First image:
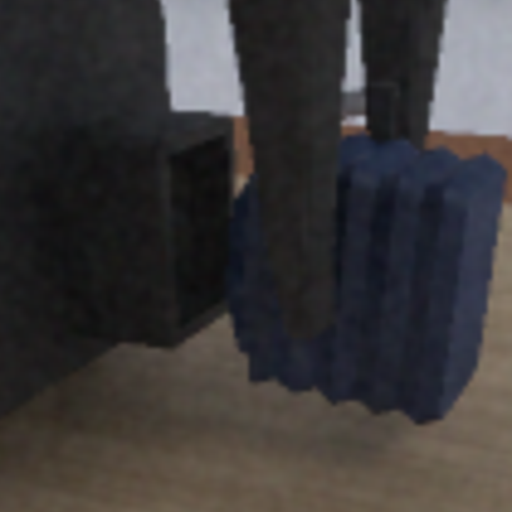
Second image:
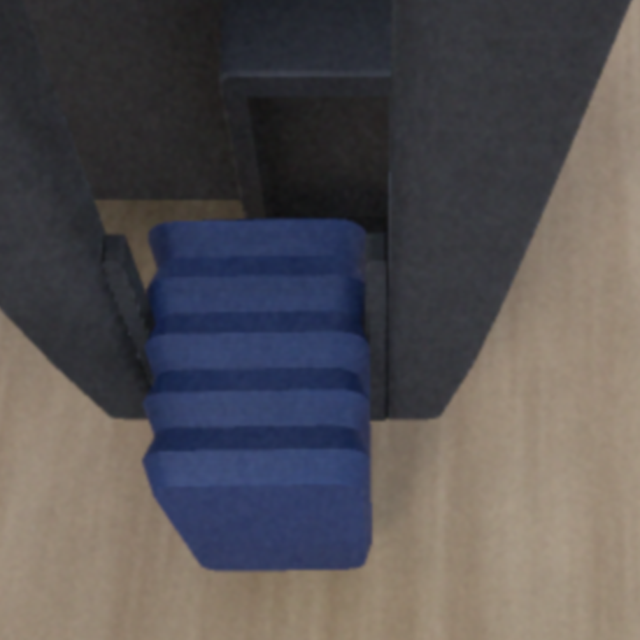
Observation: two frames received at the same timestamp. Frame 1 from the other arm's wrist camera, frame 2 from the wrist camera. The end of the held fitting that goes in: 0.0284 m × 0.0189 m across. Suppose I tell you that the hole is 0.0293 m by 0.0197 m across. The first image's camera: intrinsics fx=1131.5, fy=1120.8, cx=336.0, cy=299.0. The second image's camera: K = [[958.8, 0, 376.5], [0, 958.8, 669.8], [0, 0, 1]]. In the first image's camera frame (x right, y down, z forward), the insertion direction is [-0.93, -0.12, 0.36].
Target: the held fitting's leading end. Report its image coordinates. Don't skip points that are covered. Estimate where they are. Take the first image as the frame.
(243,243)
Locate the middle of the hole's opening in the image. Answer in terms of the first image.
(203,229)
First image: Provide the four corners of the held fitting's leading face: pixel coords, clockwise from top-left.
(231,204), (259,190), (253,279), (226,298)
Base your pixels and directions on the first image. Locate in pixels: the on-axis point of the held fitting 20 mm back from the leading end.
(362,268)
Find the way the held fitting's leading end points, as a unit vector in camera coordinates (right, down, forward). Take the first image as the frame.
[-0.93, -0.21, 0.31]
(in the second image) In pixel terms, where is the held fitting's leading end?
(272,255)
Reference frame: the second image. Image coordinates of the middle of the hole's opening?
(334,187)
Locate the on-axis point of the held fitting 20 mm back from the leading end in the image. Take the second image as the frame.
(272,400)
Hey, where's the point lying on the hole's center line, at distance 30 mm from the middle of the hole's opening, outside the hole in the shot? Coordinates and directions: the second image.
(331,387)
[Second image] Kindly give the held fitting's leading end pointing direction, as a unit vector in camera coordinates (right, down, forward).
[-0.02, -0.99, 0.16]
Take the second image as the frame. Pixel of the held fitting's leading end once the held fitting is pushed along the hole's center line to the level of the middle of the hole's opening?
(274,182)
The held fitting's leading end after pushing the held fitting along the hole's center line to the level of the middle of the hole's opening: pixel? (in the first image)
(179,236)
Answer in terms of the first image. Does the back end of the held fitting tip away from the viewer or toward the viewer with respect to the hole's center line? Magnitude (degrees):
3° away
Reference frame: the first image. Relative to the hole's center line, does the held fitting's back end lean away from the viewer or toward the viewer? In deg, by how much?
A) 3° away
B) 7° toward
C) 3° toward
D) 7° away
A
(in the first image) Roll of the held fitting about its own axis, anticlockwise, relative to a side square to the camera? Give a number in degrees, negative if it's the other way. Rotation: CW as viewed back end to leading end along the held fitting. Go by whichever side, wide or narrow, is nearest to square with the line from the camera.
+20
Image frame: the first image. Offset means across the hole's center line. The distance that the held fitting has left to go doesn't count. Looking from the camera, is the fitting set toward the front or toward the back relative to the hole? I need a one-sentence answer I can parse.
It is set toward the front.
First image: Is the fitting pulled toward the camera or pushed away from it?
pulled
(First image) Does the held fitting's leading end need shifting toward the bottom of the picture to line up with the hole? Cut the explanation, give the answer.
no
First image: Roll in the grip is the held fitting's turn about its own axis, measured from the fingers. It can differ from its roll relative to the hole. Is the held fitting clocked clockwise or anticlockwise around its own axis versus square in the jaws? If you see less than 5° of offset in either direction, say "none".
none
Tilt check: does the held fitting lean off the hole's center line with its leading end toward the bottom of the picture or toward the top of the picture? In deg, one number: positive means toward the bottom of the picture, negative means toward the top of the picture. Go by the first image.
-5
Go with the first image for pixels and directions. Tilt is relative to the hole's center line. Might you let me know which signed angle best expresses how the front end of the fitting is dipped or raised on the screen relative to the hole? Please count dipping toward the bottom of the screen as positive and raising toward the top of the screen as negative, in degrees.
-5°
